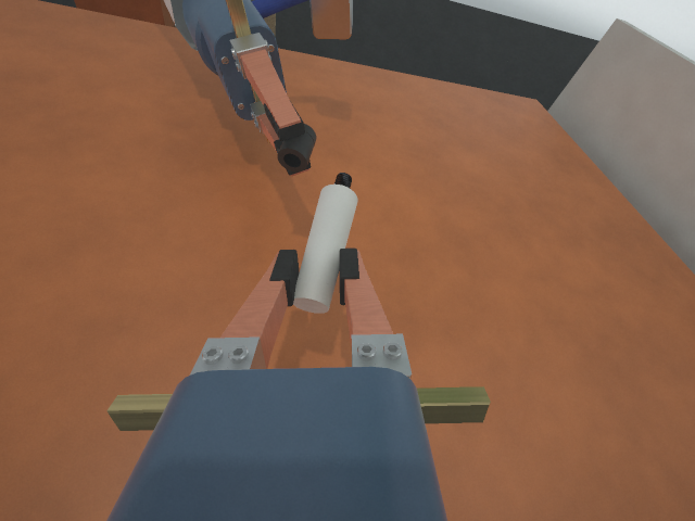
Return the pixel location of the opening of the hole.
(292, 160)

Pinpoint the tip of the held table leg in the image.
(344, 178)

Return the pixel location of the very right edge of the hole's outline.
(300, 163)

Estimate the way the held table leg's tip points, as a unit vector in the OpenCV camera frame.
[0.19, -0.86, 0.48]

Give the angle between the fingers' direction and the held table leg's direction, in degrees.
32 degrees

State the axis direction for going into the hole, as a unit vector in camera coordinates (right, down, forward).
[0.19, -0.86, 0.48]

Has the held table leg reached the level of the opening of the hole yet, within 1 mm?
Yes

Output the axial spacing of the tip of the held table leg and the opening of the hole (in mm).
1 mm

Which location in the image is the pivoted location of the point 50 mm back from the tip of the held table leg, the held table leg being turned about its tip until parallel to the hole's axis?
(326, 246)

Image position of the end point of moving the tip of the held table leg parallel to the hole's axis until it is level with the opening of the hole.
(344, 177)

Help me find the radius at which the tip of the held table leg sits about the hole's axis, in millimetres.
33 mm
